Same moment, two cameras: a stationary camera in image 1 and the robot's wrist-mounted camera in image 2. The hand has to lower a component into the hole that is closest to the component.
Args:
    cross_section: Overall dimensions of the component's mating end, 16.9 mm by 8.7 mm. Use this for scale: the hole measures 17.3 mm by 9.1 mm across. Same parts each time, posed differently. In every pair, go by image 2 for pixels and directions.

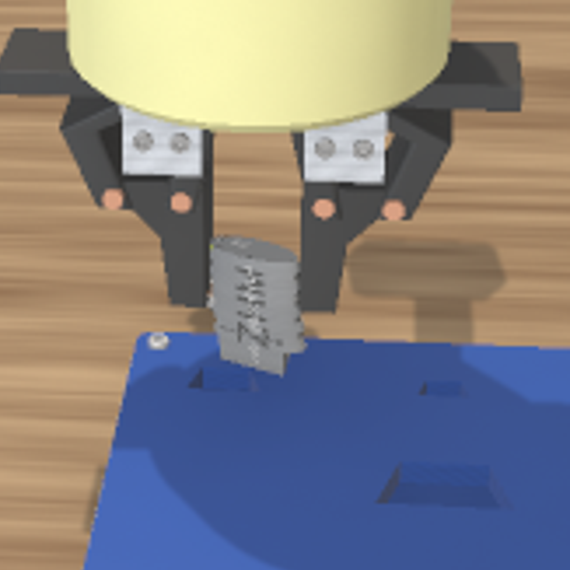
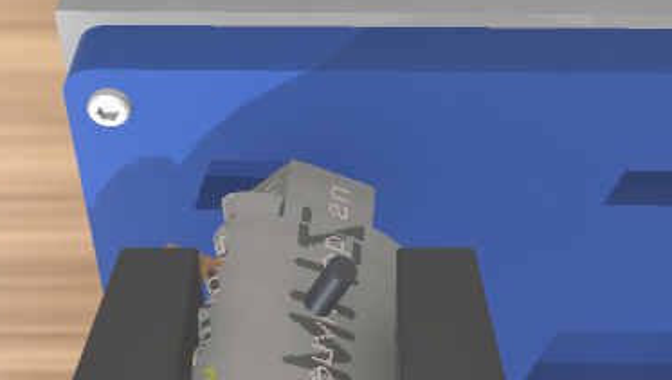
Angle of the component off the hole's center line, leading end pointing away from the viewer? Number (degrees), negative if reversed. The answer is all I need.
-2

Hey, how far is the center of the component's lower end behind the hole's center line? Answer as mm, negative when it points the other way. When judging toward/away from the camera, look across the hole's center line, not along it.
-4.0
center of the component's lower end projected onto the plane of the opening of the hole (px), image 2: (321, 168)

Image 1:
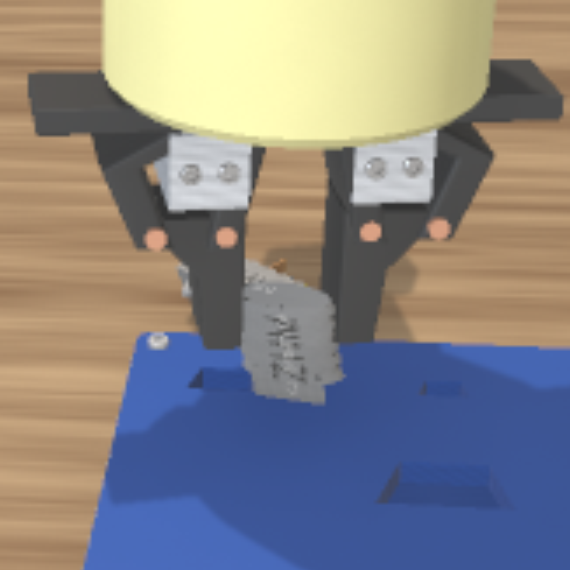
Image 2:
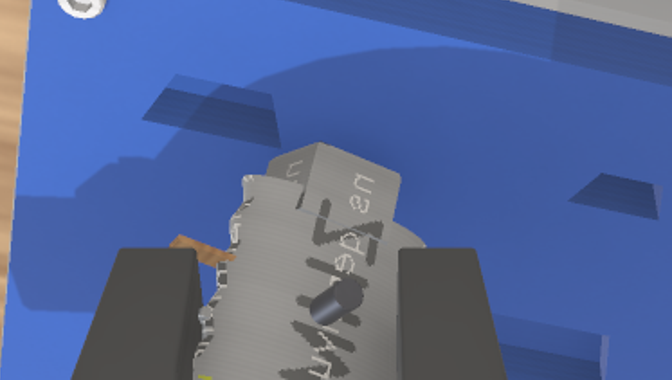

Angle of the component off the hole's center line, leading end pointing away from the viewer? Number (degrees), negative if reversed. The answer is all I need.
-14

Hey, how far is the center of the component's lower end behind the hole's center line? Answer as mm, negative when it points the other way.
5.6
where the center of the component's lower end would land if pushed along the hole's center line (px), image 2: (347, 160)
